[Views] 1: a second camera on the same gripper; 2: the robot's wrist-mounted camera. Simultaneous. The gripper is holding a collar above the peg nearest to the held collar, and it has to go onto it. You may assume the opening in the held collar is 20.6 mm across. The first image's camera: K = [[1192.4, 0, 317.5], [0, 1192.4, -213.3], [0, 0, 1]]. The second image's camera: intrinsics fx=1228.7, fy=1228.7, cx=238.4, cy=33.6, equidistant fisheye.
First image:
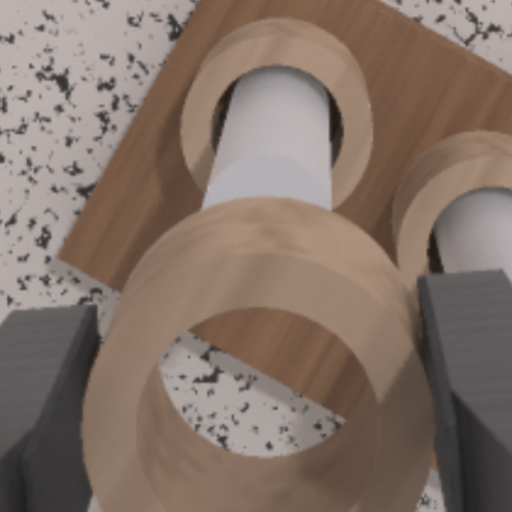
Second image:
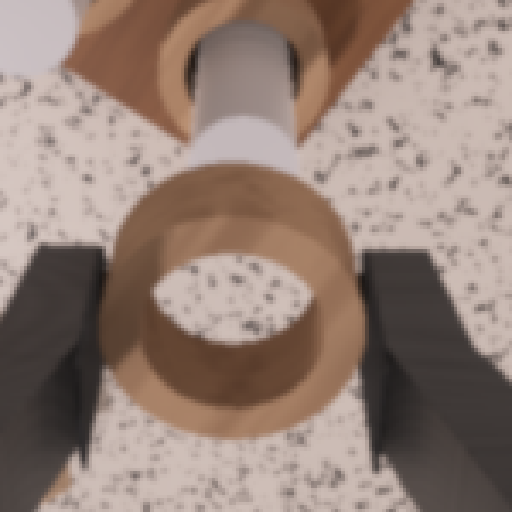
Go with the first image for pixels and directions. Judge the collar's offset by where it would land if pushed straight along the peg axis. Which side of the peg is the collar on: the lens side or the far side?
the far side

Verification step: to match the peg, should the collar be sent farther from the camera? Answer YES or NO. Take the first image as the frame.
NO

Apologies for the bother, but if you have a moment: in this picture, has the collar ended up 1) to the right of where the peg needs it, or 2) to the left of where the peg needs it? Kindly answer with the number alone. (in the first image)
1

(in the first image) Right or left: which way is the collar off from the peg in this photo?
It's off to the right.

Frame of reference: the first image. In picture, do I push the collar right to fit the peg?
No
